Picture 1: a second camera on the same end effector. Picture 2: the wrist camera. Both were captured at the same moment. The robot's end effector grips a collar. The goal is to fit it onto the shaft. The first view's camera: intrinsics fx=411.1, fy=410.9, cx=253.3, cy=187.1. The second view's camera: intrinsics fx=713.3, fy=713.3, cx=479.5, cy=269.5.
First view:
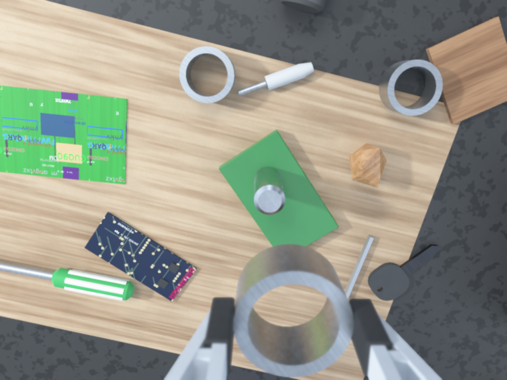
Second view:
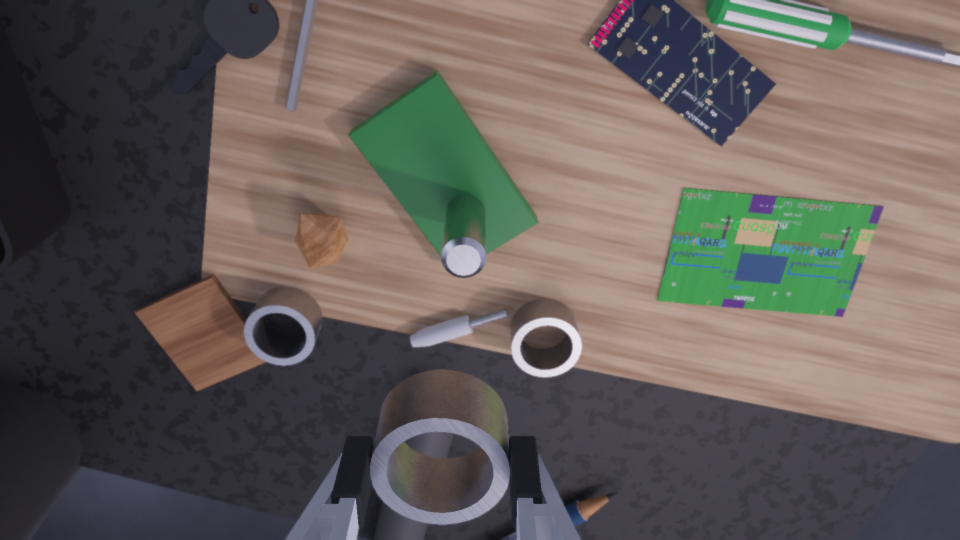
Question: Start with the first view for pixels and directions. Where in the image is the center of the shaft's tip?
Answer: (269,201)
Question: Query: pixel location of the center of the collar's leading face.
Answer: (288,291)
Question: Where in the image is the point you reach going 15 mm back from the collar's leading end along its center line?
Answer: (292,320)
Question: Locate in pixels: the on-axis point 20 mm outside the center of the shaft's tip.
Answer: (271,214)
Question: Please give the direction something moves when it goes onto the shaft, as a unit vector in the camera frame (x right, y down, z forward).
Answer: [0.01, -0.27, 0.96]
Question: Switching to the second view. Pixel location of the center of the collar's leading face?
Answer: (443,421)
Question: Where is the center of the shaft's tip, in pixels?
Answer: (463,260)
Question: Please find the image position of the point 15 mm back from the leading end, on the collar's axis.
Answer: (440,465)
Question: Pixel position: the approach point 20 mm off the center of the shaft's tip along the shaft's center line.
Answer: (462,286)
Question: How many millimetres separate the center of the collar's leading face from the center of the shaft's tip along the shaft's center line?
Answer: 89.2 mm
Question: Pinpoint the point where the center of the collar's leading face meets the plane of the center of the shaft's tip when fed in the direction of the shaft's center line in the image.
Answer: (455,259)
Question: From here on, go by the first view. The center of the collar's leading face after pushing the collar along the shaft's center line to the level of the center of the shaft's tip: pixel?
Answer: (275,201)
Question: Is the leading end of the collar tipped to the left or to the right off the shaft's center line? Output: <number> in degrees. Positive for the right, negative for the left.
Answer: 0
